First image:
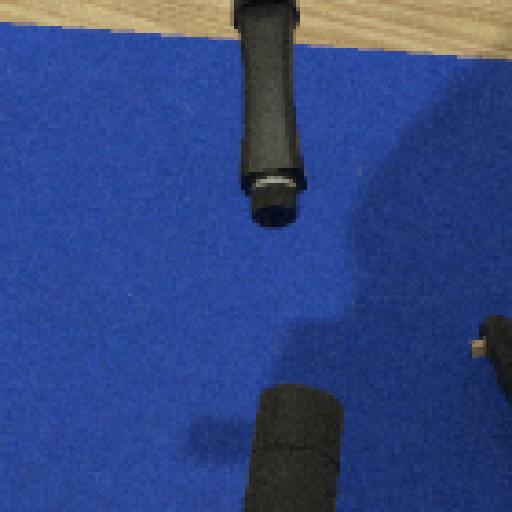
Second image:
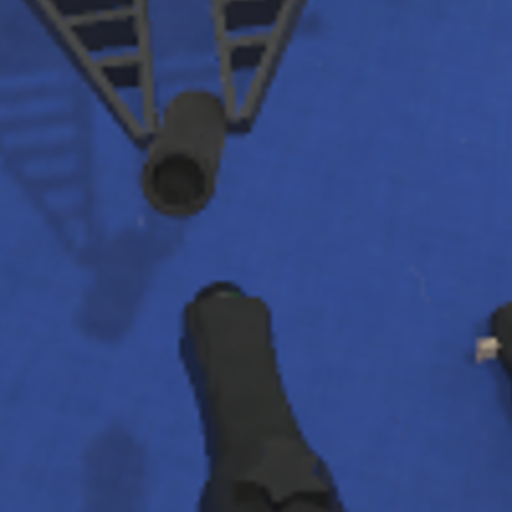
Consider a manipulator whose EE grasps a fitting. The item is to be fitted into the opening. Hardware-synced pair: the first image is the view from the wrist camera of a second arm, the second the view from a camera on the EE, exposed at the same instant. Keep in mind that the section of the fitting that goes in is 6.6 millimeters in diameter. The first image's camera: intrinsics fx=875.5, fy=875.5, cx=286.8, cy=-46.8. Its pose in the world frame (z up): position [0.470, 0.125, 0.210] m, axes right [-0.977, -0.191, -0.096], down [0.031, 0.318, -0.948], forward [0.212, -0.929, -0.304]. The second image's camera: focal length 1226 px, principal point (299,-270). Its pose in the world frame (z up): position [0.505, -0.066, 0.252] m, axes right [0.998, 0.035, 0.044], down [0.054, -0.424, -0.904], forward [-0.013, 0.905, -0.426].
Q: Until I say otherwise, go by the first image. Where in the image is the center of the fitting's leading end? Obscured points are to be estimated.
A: (275,217)
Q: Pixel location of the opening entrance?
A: (302,400)
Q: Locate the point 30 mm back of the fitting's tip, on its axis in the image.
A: (267,46)
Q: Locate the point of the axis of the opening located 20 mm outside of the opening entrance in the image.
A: (321,236)
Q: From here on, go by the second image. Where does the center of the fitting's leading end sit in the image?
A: (220,310)
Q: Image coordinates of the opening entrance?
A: (178,182)
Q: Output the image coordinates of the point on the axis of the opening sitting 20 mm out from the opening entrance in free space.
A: (157,250)
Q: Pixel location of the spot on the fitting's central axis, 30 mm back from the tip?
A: (258,469)
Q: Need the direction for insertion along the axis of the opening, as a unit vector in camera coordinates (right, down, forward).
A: [0.01, -0.01, 1.00]
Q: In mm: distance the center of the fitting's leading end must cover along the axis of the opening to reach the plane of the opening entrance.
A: 25 mm
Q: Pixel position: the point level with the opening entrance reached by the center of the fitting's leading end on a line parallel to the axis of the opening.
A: (235,216)
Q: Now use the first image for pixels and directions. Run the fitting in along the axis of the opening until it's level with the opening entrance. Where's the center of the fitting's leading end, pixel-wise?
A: (244,408)
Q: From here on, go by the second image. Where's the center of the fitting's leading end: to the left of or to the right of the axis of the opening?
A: right
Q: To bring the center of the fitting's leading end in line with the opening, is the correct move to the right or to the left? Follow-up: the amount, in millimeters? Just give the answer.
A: left, 8 mm
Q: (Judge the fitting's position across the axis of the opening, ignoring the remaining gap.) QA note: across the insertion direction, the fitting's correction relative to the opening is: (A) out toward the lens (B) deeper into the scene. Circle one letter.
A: A
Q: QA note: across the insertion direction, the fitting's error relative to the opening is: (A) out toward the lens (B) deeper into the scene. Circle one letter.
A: B
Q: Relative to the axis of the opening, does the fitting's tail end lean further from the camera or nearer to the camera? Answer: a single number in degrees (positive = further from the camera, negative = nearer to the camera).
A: -5
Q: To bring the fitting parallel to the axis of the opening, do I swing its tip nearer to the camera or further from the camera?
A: nearer
